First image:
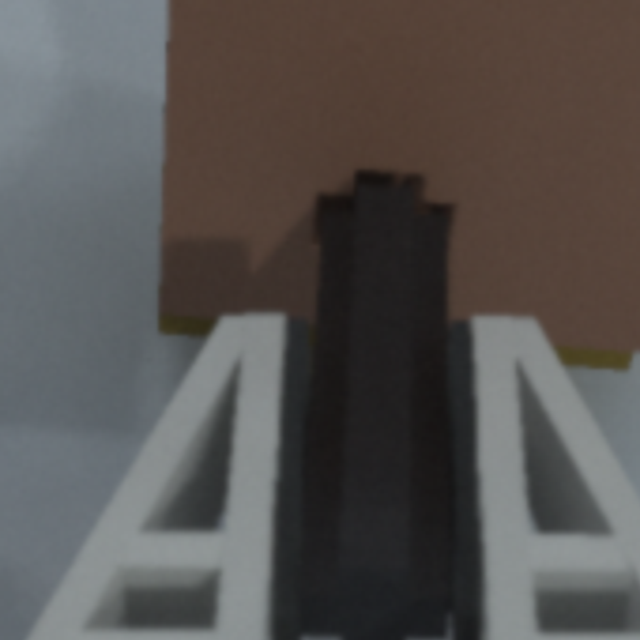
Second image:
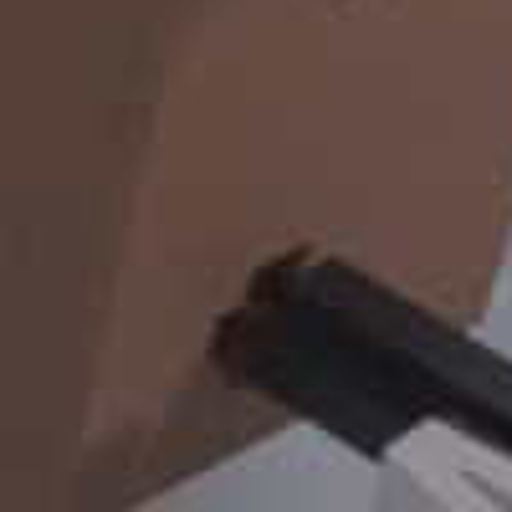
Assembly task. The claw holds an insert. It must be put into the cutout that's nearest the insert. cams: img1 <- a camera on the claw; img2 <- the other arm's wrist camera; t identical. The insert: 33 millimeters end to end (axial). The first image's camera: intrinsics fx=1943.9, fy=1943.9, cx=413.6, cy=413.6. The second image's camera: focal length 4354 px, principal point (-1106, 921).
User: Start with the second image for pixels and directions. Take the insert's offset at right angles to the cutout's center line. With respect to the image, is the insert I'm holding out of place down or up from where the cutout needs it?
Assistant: up
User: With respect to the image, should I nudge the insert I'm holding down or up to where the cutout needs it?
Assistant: down
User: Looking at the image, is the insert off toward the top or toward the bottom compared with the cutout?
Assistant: It's off toward the top of the image.
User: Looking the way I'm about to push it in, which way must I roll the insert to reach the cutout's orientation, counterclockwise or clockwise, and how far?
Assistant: Clockwise, 6°.
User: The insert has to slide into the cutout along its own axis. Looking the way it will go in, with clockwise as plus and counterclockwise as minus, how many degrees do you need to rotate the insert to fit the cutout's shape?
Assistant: +6°
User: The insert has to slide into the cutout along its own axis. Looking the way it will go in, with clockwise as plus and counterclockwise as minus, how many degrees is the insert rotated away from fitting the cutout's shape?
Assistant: -6°
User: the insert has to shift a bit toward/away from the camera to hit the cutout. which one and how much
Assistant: away, 0.8 mm
